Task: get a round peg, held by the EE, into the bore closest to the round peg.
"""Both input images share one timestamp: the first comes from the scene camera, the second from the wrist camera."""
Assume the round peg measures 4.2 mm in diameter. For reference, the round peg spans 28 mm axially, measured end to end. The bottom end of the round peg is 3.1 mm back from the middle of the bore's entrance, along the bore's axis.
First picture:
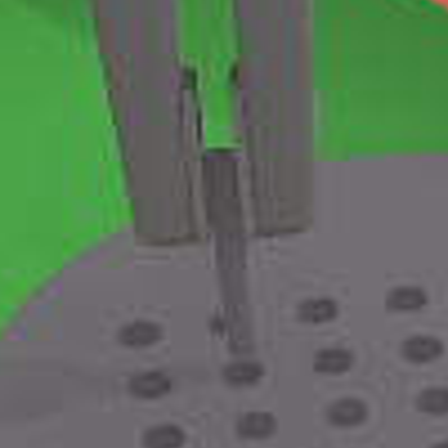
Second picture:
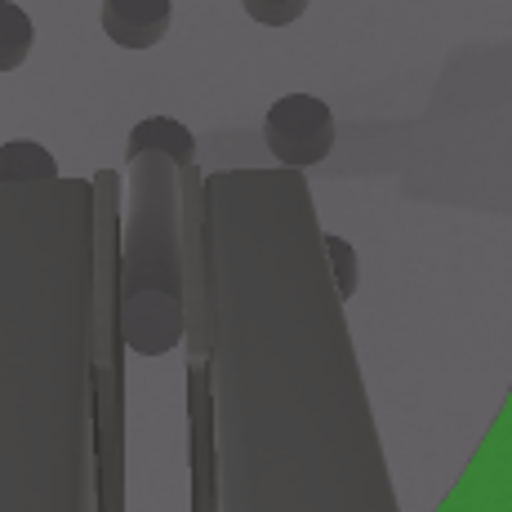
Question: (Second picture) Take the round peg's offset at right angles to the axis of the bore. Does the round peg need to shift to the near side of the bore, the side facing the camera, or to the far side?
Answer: near
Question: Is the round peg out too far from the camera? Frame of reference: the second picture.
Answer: Yes
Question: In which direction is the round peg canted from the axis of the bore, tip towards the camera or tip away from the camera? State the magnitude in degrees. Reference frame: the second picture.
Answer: Towards, 1°
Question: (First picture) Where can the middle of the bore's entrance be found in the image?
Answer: (241, 373)
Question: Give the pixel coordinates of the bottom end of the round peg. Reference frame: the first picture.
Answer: (243, 348)
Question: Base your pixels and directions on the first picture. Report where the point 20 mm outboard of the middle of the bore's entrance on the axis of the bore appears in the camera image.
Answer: (232, 239)
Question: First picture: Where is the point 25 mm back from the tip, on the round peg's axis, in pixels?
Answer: (222, 178)
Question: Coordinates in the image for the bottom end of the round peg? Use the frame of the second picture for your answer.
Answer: (152, 175)
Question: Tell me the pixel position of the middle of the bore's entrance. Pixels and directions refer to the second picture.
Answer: (160, 153)
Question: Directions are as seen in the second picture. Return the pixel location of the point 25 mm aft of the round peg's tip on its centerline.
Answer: (152, 302)
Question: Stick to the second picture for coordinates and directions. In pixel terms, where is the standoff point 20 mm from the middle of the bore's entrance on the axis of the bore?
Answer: (147, 240)
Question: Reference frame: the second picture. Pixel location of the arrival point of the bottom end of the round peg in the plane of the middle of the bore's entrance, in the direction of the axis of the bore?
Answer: (154, 163)
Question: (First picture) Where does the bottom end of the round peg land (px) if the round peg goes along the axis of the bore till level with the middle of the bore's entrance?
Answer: (245, 369)
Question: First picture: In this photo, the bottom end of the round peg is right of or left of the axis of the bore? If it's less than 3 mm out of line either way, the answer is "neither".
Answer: neither
